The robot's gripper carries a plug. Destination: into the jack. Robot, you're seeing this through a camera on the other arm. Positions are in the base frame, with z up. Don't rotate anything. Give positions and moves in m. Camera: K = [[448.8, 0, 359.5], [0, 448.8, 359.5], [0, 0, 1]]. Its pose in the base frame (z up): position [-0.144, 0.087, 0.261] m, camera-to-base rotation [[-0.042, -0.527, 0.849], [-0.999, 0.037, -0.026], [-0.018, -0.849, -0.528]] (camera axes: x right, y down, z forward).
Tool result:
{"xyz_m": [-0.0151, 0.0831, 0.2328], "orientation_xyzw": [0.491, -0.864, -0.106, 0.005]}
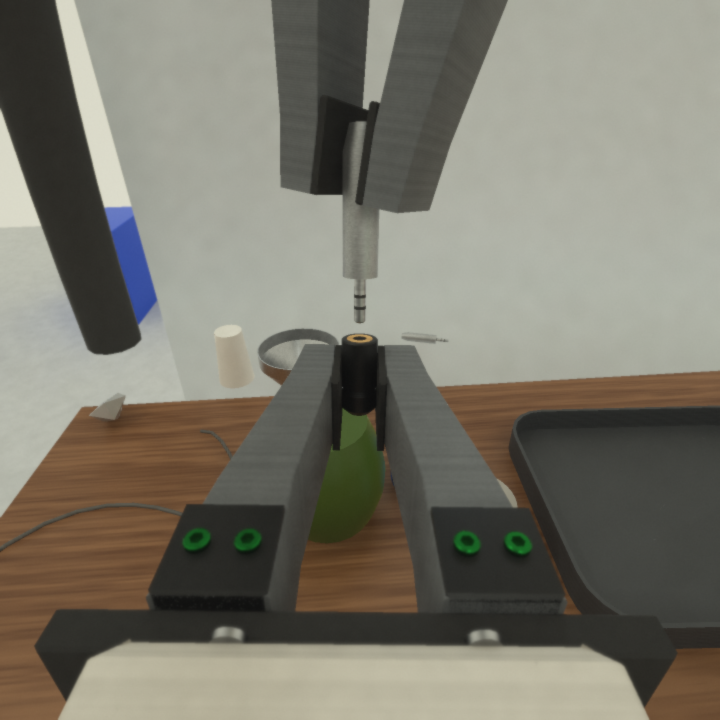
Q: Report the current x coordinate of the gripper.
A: -0.0151
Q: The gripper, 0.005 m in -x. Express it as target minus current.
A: [-0.0050, 0.0000, 0.0000]
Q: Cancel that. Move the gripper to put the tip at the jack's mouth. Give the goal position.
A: [-0.0206, 0.0834, 0.2302]
